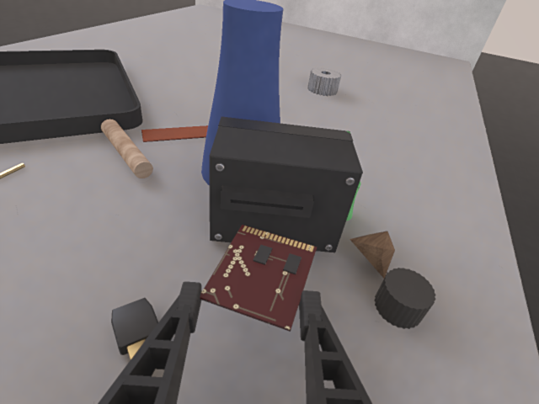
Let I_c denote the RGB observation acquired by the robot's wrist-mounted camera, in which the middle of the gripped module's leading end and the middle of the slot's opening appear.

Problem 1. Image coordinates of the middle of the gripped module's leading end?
(278, 236)
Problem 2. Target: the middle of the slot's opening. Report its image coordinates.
(266, 204)
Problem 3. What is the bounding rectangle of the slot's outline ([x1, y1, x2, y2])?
[230, 199, 303, 210]
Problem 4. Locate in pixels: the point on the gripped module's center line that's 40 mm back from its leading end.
(248, 302)
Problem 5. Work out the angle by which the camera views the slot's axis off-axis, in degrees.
40 degrees
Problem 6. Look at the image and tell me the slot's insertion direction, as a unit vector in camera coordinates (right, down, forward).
[0.03, -0.63, 0.78]
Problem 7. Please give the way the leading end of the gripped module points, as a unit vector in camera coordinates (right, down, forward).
[0.32, -0.58, 0.75]
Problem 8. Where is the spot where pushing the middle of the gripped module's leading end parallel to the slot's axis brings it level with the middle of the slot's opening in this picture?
(278, 208)
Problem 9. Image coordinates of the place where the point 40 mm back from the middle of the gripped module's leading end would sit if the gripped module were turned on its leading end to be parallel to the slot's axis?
(277, 308)
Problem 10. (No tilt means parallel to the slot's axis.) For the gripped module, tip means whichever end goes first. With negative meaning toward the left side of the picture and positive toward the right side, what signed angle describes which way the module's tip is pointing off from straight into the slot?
+17°
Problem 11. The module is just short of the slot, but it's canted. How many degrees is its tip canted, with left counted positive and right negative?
-17°
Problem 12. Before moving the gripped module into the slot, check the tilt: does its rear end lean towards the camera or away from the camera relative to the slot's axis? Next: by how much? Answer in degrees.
towards, 1 degree
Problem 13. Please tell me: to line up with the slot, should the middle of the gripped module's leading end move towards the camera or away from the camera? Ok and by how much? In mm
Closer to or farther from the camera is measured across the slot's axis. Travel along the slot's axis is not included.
towards, 3 mm
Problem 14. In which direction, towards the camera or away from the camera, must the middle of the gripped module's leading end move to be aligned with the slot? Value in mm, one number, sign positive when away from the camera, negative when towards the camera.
-3
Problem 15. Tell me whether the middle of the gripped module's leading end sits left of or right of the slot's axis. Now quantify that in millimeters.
right, 7 mm
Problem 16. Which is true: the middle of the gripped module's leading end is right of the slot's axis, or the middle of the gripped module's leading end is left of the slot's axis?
right
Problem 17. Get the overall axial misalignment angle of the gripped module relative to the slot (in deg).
17 degrees
